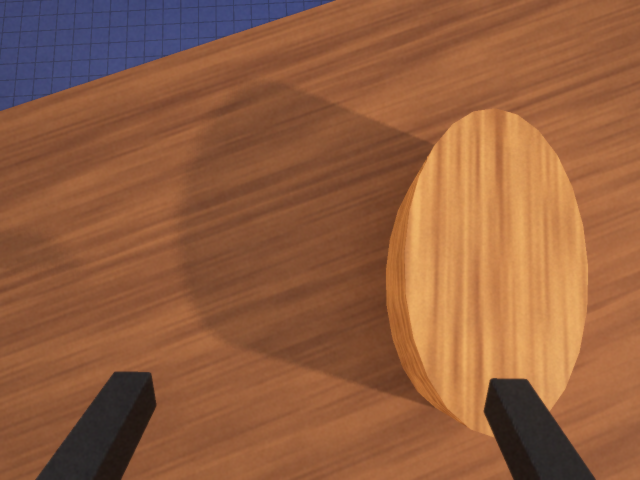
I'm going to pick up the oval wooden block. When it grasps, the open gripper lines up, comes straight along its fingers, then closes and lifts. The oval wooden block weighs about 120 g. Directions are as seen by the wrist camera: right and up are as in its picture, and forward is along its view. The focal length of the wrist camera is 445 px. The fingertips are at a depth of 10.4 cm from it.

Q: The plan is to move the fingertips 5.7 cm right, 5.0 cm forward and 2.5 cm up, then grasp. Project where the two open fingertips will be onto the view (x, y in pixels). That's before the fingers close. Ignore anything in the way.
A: (372, 270) and (597, 273)

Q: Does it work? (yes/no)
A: yes
